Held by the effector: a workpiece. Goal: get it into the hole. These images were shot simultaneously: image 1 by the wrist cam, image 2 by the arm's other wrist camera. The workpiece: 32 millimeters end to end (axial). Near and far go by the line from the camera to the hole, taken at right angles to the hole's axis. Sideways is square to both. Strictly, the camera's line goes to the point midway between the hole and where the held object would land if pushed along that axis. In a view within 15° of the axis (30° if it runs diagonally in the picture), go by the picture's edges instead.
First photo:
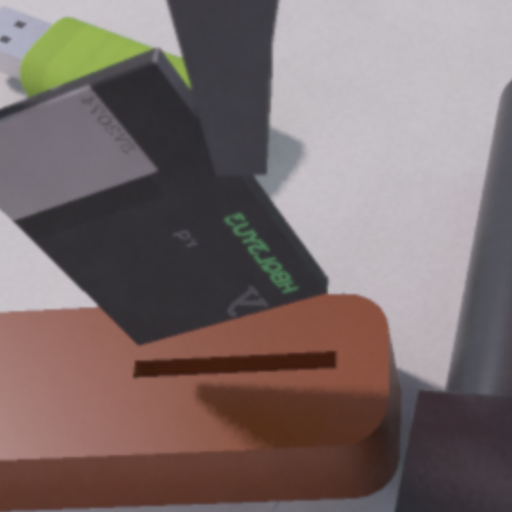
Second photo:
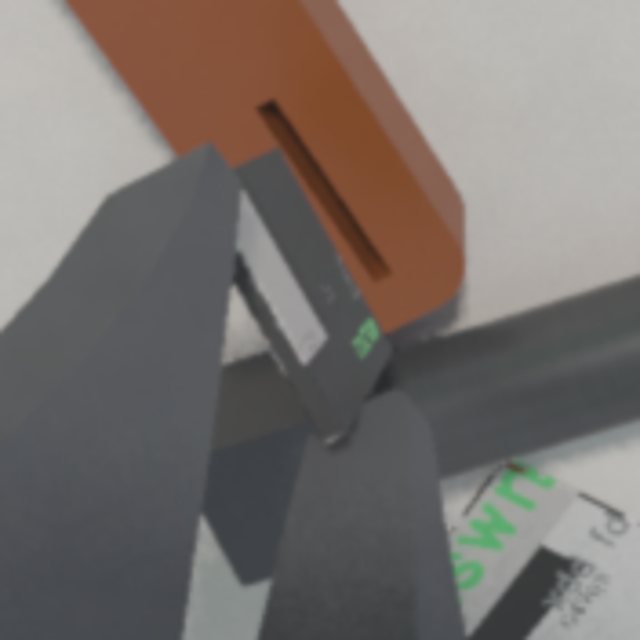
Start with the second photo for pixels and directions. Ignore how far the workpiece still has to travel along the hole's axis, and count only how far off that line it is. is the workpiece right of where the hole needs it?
yes

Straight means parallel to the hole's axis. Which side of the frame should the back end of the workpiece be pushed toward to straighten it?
Right

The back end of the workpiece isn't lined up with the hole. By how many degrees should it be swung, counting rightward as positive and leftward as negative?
+8.0°

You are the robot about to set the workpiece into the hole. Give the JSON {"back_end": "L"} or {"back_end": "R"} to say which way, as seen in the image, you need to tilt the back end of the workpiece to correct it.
{"back_end": "R"}

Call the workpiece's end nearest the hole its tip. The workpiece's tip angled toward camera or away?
away

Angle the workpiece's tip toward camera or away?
toward

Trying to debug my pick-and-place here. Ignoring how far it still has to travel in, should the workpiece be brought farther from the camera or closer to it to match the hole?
Closer
